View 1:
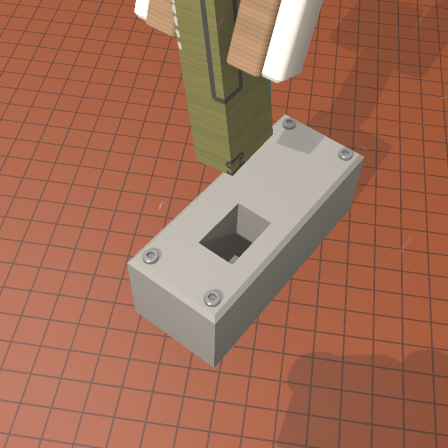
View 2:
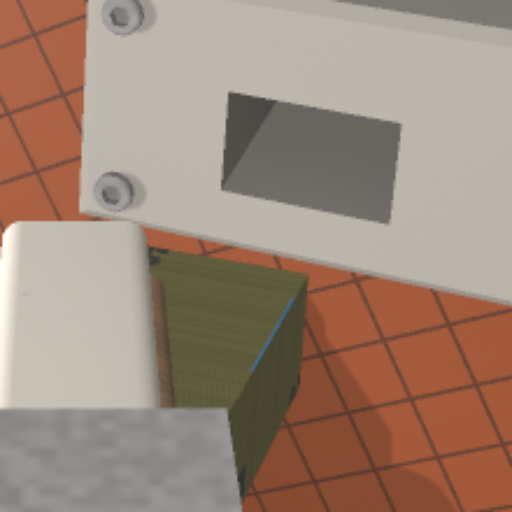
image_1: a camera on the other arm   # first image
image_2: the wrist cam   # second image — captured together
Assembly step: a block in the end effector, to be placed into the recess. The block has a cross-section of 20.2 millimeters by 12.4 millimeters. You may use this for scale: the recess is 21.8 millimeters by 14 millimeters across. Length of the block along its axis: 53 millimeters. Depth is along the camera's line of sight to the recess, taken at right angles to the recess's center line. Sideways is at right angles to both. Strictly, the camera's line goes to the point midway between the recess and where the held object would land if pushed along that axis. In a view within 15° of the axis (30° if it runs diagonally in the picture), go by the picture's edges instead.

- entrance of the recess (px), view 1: (235, 232)
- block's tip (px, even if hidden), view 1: (235, 148)
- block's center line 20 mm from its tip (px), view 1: (229, 90)
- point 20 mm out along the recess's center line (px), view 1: (237, 194)
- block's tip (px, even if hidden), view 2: (208, 311)
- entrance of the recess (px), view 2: (308, 157)
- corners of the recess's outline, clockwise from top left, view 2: (228, 91), (401, 123), (389, 225), (220, 190)
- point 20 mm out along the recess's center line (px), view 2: (269, 231)
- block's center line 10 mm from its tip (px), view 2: (181, 350)
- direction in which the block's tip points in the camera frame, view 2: [0.34, -0.19, 0.92]
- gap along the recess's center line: 40.4 mm
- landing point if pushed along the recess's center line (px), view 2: (298, 149)
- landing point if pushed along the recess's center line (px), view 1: (230, 234)

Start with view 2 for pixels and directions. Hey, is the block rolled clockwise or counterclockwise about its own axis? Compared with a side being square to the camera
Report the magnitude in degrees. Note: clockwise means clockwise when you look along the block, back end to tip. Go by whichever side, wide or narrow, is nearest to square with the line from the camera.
28 degrees counterclockwise

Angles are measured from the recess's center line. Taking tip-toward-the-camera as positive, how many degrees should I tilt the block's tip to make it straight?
8 degrees

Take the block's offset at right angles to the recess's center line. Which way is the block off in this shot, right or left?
It's off to the left.

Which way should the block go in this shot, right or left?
It should go right.

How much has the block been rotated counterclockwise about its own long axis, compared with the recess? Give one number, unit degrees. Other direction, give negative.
2

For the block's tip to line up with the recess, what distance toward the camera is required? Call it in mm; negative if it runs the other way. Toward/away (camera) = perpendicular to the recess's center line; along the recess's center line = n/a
-0.3

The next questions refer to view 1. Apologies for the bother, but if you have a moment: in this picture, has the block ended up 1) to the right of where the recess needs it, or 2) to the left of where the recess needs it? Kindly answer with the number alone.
2

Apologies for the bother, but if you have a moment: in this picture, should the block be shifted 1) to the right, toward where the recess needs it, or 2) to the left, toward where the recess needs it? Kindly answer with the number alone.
1
